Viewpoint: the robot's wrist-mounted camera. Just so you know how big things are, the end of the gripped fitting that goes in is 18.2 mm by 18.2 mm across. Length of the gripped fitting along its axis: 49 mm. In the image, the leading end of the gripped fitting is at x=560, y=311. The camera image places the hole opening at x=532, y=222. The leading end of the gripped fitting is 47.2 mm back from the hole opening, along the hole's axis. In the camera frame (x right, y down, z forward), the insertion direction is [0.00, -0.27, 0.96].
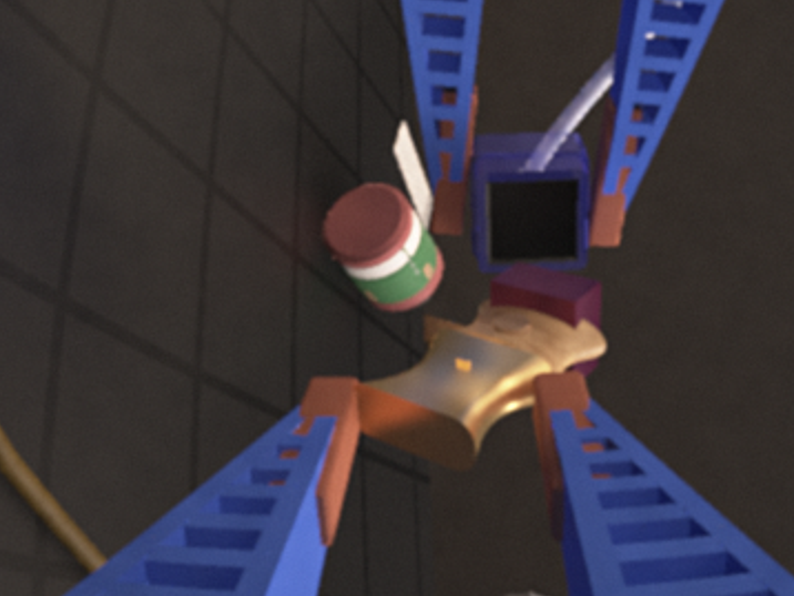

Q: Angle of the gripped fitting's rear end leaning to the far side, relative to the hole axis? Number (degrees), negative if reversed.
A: -10
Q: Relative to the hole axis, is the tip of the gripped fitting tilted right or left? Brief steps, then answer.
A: Tip at x=560, y=311
30 mm back along its center line: x=475, y=377
If it were straight, that would be at x=577, y=399
The difference has a component of 97.4 px left
At about 5.9 px/mm, that's 97.4 / 5.9 = 16.5 mm
Its rear end leans asin(16.5 / 30) = 33° that way, so its tip points right
So: right
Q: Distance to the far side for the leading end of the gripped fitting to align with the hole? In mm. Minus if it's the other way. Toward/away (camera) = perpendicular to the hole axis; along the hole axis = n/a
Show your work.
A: Tip at x=560, y=311, hole at x=532, y=222
Gap along the axis ≈ 47.2 mm
Pushed straight in, it lands at x=541, y=214
Its miss has a component of 6.0 px to the near side
Scale that way ≈ 3.73 px/mm
Offset = 6.0 / 3.73 = 1.6 mm
So: 1.6
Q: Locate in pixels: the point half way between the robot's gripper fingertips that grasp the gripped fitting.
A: x=446, y=399
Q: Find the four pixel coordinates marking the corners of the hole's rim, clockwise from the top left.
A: x=488, y=184, x=575, y=181, x=574, y=258, x=490, y=262
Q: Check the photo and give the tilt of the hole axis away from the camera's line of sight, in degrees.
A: 25°
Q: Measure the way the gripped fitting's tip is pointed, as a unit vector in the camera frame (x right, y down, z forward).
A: [0.57, -0.19, 0.80]
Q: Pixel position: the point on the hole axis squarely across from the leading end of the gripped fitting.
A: x=549, y=321
